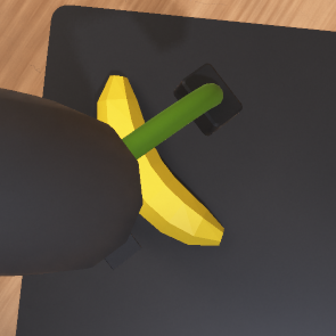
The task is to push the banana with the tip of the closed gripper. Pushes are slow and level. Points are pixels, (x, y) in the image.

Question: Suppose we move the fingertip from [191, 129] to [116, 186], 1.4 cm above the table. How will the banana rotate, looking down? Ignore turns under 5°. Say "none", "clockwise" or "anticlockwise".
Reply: anticlockwise
